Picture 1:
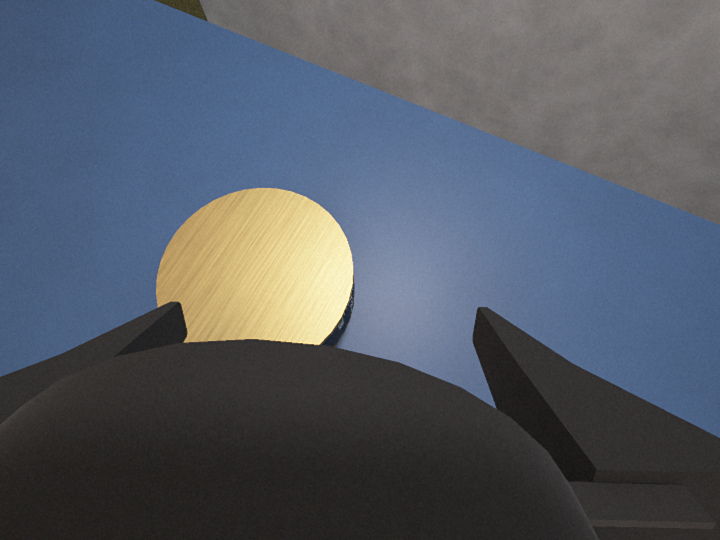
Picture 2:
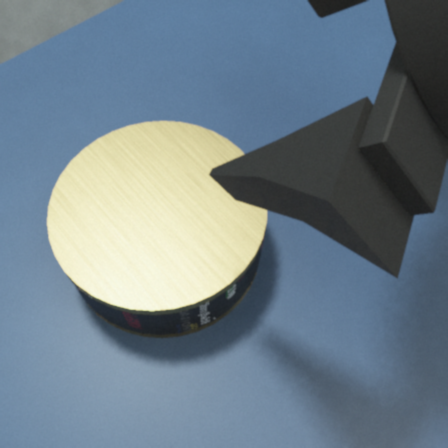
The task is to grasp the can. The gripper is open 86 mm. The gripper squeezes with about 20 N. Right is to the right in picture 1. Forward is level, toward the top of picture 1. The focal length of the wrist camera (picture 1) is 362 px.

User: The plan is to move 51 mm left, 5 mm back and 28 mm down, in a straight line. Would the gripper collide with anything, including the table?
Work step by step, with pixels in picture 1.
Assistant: Path of the gripper's tip: [328, 320] to [197, 349]
Height above the table: 77 mm to 49 mm
Nothing is in the way.
Answer: No.

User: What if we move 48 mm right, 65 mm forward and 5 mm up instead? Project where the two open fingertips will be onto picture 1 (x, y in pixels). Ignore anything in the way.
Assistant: [346, 127] and [598, 130]

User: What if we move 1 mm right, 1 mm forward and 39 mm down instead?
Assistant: [230, 336] and [447, 340]

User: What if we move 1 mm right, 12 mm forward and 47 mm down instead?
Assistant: [240, 315] and [441, 318]

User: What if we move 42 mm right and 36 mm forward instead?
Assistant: [329, 210] and [592, 214]

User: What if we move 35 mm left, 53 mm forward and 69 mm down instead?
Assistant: [194, 247] and [357, 250]

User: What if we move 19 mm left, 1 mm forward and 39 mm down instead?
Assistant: [181, 337] and [397, 341]
